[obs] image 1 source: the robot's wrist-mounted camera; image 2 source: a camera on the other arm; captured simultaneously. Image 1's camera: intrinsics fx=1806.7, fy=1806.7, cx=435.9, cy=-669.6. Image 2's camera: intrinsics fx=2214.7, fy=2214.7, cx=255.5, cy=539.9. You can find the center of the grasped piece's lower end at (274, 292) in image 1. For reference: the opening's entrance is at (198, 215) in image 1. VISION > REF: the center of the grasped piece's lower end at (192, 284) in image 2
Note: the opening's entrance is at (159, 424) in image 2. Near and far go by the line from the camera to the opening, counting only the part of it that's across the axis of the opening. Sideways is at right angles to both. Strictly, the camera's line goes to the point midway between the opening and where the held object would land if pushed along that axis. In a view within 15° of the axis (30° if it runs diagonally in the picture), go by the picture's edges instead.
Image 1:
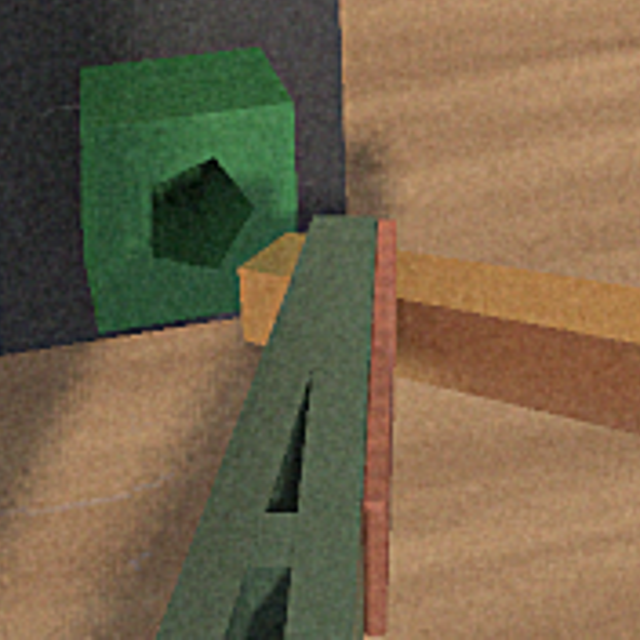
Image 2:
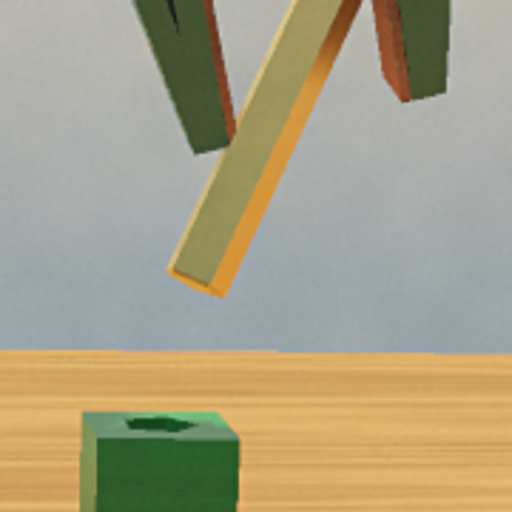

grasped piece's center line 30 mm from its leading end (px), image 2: (303, 46)
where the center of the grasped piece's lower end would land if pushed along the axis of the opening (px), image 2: (188, 424)
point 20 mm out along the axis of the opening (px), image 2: (164, 250)
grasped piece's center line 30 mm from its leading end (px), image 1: (556, 348)

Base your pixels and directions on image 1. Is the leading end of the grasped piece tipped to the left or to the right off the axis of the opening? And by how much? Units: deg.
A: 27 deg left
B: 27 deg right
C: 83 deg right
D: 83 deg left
A

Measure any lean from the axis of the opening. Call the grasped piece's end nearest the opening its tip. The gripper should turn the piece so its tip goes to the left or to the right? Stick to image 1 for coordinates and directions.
So the tip goes to the right.

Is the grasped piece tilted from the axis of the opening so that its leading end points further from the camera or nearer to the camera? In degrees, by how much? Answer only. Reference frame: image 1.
further, 1 deg
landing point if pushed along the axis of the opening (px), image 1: (239, 209)
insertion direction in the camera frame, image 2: [-0.04, 0.97, 0.25]
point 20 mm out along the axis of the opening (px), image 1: (237, 321)

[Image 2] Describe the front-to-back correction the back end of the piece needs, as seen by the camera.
Leaning toward the camera

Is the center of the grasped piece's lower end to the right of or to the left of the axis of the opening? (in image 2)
right

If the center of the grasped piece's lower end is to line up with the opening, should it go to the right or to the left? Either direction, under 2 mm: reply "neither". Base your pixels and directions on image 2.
left
